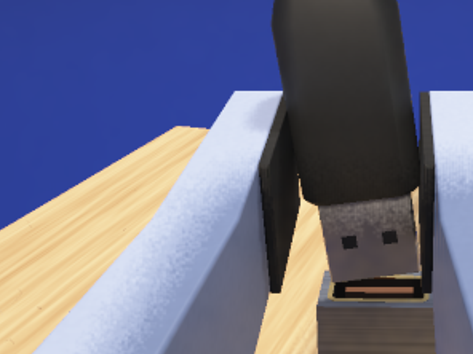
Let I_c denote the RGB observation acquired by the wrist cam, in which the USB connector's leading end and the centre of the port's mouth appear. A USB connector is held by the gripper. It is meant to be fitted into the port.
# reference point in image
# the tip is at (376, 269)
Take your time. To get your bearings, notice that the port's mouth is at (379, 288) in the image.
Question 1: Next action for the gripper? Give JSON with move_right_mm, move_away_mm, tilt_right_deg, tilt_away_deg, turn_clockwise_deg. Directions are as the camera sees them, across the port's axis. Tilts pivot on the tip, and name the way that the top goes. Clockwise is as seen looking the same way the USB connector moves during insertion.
{"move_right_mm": 0.3, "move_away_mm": 3.6, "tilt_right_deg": 8, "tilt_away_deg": 0, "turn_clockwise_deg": 1}
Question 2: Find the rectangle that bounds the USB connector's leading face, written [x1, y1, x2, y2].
[331, 255, 421, 284]
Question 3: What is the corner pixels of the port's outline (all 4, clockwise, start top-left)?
(335, 277), (423, 278), (424, 299), (331, 298)
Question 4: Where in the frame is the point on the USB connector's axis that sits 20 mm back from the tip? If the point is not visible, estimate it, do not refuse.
(354, 131)
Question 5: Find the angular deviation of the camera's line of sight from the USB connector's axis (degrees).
59.5
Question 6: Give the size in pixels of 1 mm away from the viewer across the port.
4.0
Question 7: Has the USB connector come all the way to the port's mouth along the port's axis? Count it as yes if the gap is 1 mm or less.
No
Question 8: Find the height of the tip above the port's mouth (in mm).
5.1
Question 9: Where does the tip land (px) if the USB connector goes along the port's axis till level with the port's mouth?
(376, 303)
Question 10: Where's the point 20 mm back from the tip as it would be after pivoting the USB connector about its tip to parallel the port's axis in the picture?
(375, 129)
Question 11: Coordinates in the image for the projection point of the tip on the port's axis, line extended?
(378, 255)
